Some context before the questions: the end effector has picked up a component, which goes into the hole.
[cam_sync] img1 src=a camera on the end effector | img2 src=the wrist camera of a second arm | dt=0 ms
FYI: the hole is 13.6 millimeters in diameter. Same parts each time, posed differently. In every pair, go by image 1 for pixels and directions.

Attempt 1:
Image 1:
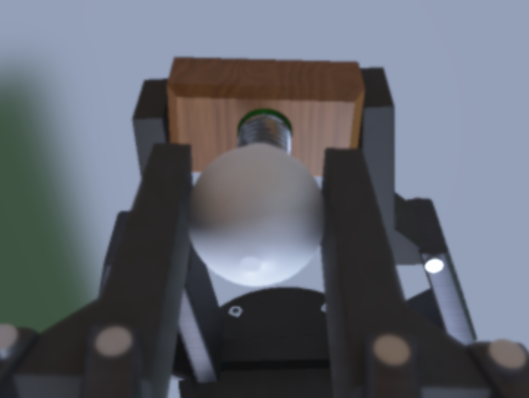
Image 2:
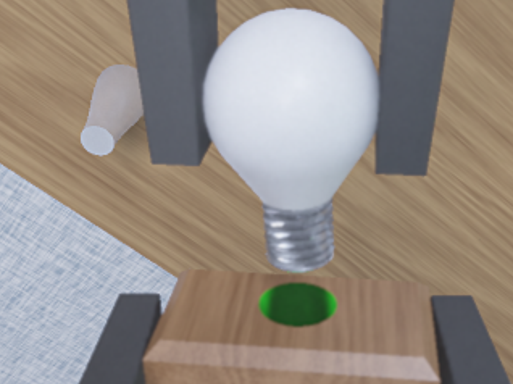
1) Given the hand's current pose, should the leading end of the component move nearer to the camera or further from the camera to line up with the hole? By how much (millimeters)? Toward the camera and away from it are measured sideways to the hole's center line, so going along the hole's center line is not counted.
4.1 mm further
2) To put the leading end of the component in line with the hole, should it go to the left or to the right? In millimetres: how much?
0.0 mm
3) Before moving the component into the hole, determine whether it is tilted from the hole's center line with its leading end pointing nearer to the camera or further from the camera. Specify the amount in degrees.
0°

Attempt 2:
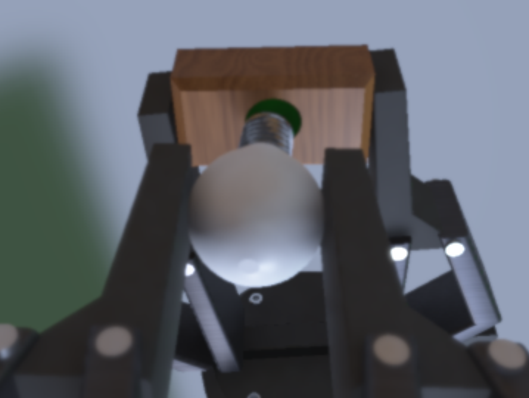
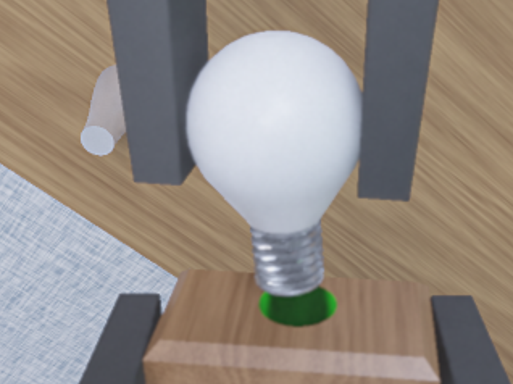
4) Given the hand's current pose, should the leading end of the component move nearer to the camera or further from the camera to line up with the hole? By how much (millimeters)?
0.5 mm further
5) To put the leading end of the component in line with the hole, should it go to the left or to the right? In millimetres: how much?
1.4 mm right
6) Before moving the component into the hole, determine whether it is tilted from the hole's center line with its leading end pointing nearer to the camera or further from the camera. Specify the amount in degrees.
0°

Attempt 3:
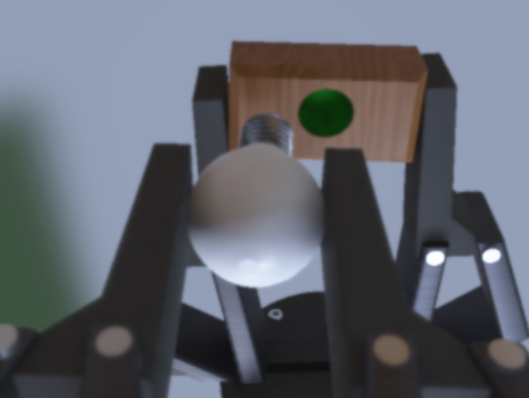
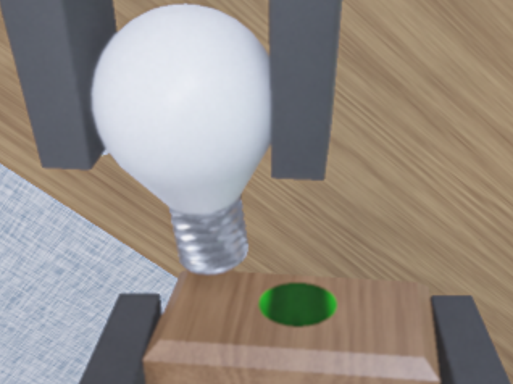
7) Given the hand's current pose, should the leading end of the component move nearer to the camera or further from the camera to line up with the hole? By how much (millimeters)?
1.4 mm further
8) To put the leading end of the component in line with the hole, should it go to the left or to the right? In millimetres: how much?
14.1 mm right
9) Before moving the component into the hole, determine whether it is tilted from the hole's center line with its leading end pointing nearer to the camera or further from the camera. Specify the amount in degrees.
5° nearer
